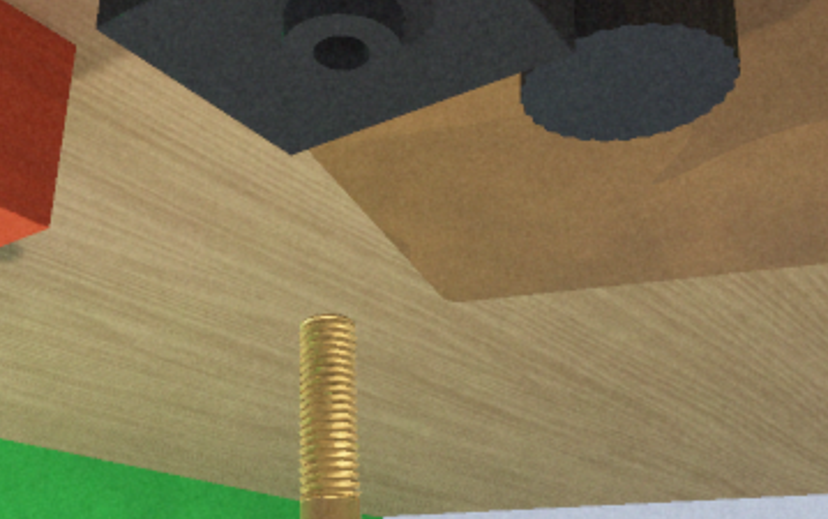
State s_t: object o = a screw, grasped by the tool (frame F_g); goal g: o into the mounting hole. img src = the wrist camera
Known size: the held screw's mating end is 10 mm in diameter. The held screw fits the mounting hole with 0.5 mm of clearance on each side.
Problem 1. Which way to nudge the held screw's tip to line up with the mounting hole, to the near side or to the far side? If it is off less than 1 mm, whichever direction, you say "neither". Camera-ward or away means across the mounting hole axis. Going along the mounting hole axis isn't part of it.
neither
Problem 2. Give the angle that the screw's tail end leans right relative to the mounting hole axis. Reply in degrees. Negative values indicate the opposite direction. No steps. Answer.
3
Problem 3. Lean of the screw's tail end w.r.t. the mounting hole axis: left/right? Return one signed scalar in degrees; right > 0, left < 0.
3
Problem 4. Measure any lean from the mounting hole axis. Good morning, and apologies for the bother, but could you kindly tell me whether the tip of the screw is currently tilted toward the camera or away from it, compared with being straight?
Away
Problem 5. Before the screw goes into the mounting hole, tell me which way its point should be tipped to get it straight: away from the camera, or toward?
Toward
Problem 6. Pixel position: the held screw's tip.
(327,324)
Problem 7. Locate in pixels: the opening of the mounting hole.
(341,53)
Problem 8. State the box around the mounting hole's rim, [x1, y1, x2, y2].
[312, 35, 370, 70]
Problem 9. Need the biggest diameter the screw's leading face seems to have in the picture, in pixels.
55 px
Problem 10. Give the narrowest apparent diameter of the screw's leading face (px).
22 px
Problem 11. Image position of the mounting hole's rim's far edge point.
(340,70)
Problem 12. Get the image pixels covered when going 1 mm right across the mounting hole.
5.3
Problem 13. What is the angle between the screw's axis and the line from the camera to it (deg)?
66°
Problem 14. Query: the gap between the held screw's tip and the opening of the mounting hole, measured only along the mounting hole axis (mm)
54.6 mm
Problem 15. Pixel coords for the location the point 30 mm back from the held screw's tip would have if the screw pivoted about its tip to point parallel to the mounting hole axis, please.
(318,498)
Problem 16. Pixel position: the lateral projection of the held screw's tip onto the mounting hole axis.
(327,325)
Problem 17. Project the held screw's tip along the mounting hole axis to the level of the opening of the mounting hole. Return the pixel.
(341,52)
